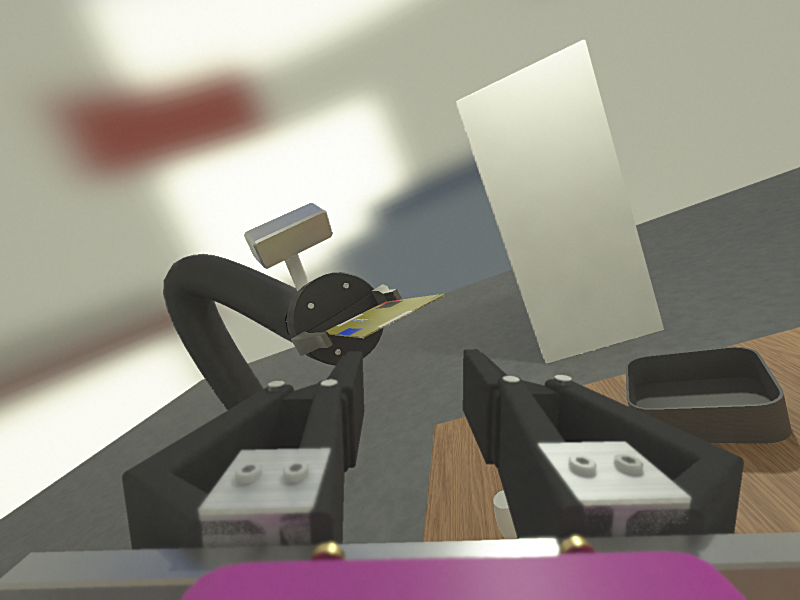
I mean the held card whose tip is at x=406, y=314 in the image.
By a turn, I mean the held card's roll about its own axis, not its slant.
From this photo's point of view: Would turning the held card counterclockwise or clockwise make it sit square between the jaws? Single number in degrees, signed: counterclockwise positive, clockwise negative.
5
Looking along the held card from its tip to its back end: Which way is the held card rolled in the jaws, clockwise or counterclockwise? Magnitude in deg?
5 degrees clockwise
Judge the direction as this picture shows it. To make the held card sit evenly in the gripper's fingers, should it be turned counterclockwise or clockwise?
Counterclockwise
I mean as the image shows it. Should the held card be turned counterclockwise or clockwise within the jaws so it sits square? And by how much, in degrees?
5 degrees counterclockwise
